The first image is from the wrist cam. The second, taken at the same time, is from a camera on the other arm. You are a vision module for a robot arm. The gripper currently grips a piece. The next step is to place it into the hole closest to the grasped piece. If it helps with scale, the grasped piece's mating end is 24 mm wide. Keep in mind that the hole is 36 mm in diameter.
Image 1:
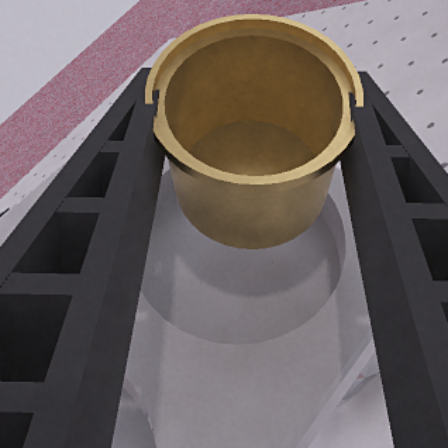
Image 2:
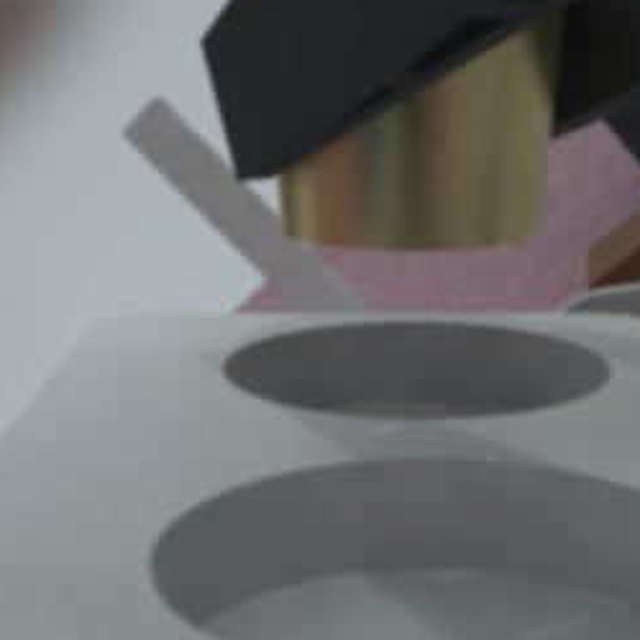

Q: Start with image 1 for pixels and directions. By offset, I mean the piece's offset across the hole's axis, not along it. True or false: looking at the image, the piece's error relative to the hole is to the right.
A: True
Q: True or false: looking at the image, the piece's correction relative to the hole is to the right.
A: False
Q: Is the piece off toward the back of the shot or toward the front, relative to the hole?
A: Toward the back
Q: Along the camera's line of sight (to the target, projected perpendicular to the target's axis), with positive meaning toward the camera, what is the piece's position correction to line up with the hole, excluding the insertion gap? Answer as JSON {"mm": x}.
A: {"mm": 3.6}
